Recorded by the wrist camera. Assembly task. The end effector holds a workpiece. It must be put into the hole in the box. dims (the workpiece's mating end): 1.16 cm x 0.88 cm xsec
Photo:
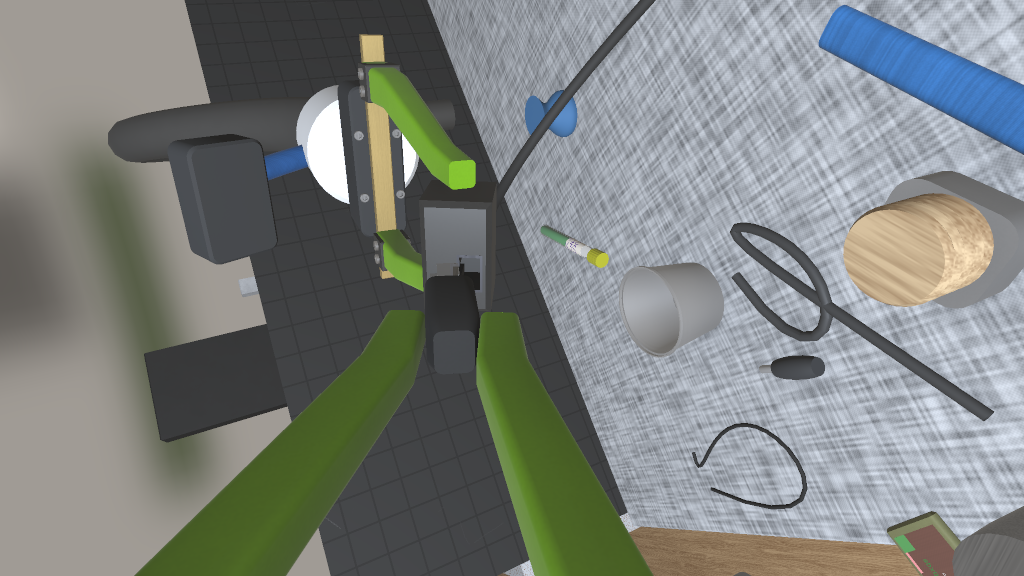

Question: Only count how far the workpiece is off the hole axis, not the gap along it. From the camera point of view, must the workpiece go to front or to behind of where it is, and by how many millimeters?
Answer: To behind, 3.3 mm
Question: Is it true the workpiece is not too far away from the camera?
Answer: Yes
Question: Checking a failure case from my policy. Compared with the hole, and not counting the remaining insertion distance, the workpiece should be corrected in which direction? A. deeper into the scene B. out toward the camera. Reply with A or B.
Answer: A
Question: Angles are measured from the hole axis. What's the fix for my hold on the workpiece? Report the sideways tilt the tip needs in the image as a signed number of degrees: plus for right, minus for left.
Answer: 10°
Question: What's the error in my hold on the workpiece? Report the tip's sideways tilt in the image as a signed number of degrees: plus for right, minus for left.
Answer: -10°
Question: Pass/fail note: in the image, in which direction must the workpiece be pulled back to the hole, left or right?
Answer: Right
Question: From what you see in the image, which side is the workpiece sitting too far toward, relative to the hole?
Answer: The left
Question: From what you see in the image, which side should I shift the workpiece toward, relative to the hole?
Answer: The right
